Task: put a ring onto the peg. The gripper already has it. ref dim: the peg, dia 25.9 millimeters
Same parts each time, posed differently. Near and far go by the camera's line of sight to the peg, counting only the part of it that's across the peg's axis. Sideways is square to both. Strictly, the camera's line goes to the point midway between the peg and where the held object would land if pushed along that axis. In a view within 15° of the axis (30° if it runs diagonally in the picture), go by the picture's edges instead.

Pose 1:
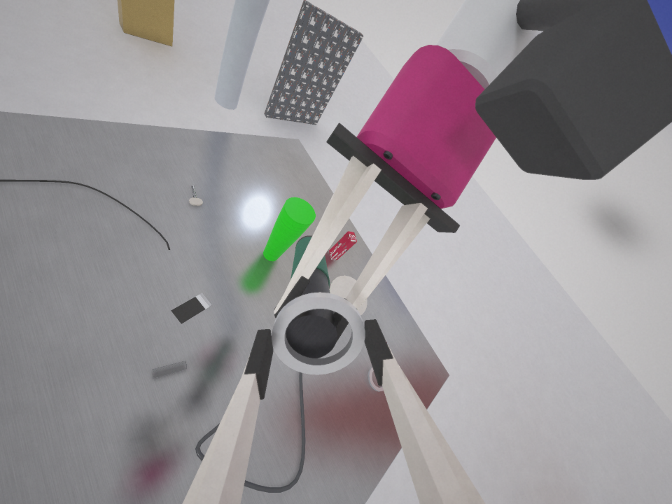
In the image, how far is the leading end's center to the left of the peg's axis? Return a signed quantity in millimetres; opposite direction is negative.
-3.9
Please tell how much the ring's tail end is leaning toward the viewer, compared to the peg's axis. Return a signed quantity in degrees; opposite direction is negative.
0
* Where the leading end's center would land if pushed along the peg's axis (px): (318, 329)
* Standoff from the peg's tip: 2.3 mm

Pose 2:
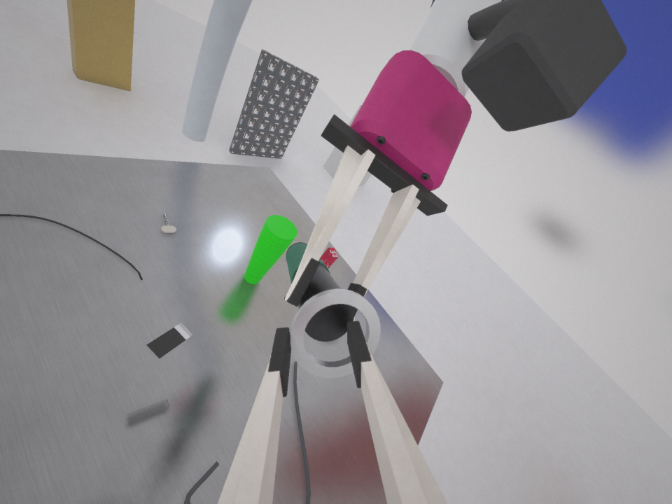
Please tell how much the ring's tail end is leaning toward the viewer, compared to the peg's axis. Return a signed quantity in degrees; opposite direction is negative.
+2
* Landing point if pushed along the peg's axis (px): (333, 328)
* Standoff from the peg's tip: 2.8 mm

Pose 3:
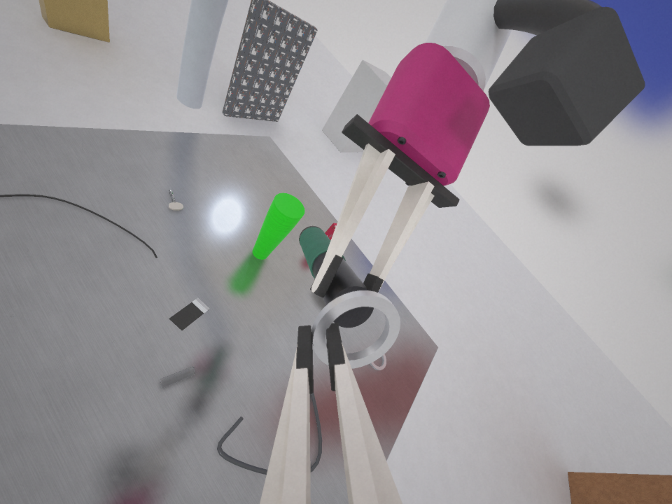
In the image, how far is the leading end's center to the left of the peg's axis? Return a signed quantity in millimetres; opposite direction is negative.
+3.8
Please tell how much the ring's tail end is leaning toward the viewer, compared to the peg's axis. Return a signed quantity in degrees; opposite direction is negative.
-4
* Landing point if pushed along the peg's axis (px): (345, 309)
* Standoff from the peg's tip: 17.4 mm

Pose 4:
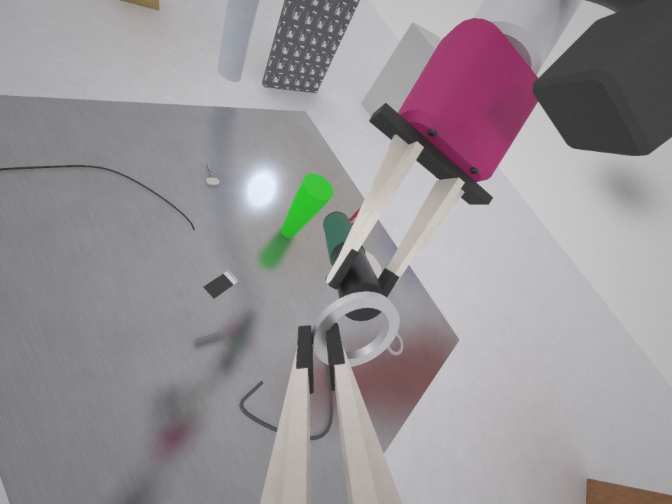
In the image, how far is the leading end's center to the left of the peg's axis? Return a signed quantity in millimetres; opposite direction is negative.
+8.0
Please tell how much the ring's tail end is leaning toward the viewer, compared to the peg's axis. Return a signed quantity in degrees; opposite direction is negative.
-6
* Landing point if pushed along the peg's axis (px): (348, 303)
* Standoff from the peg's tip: 19.9 mm

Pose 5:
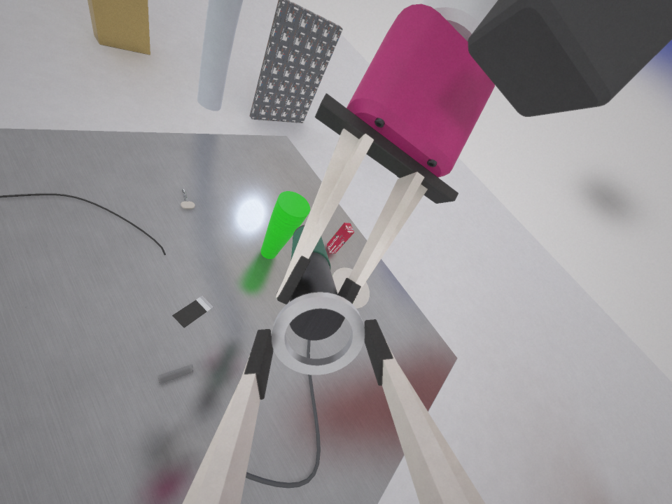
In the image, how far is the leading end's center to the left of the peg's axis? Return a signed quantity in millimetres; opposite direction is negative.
-0.3
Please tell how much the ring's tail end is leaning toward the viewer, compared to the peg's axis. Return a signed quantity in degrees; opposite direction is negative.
0
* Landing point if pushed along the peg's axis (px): (318, 329)
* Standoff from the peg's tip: 2.2 mm

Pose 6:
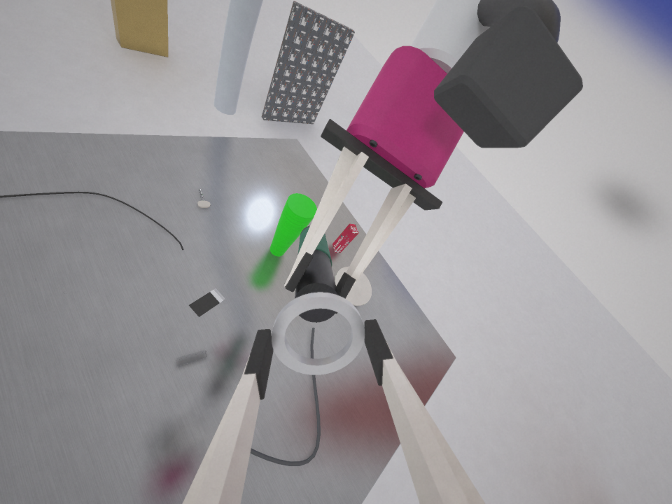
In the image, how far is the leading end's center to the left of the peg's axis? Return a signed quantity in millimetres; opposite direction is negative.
0.0
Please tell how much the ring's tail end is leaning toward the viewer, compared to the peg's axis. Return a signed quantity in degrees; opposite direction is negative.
0
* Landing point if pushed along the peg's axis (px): (317, 303)
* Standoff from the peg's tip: 26.5 mm

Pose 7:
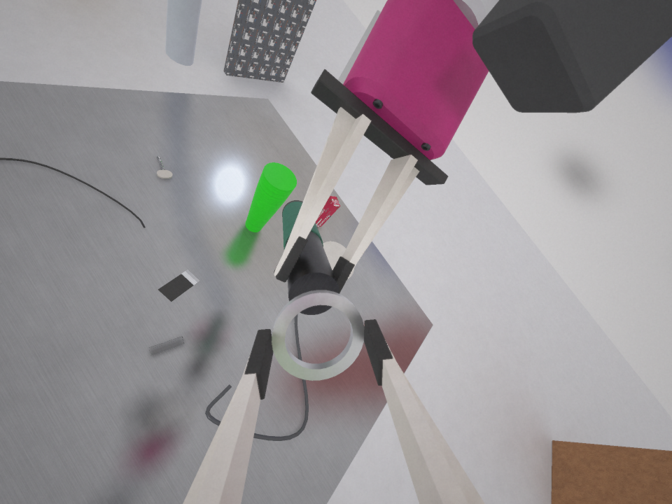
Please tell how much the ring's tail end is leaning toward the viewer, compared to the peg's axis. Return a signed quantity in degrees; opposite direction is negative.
+17
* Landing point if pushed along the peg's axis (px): (314, 313)
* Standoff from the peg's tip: 14.9 mm

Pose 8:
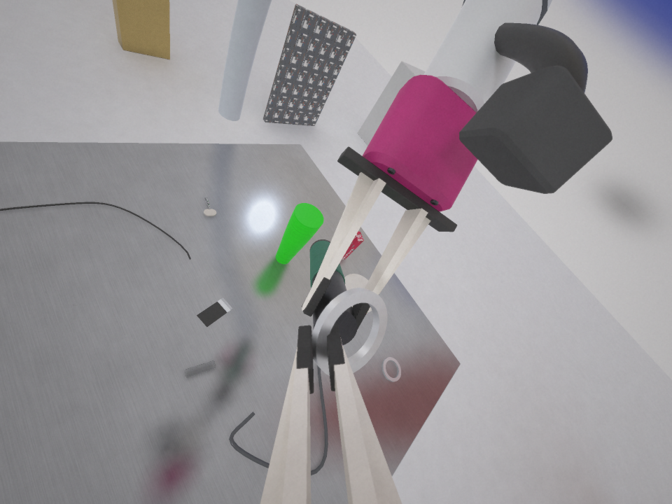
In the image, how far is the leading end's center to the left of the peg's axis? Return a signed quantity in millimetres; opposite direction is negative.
-6.9
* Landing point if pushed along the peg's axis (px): (343, 305)
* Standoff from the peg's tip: 22.3 mm
